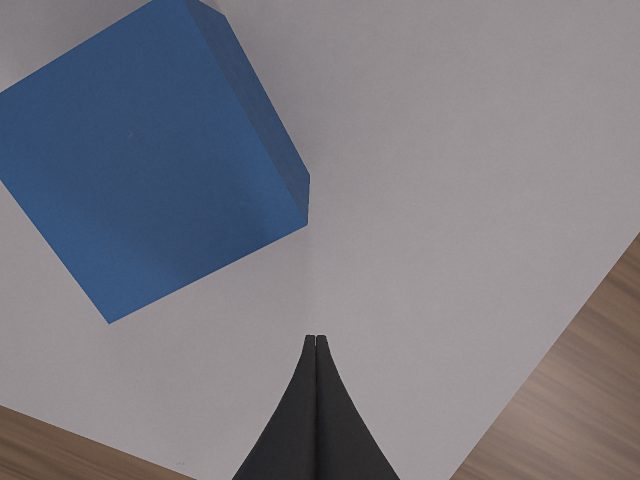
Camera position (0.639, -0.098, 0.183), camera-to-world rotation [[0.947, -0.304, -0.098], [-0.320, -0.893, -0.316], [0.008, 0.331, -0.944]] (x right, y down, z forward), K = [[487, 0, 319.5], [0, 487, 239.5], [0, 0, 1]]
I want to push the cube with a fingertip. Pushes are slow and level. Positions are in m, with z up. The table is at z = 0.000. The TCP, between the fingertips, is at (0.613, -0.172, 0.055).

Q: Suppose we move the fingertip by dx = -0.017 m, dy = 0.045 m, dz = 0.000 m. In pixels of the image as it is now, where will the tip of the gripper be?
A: (203, 226)

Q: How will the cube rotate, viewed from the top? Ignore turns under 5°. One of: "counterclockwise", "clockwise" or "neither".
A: neither

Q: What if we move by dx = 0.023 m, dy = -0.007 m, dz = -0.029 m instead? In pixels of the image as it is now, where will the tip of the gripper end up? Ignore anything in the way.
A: (383, 299)

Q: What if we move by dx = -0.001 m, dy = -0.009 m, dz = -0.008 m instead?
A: (320, 354)

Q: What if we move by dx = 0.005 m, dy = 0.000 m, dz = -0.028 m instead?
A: (329, 298)

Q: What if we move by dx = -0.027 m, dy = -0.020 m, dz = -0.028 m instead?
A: (265, 368)

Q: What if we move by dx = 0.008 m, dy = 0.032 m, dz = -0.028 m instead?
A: (307, 214)

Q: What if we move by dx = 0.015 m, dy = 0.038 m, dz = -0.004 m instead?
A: (321, 210)
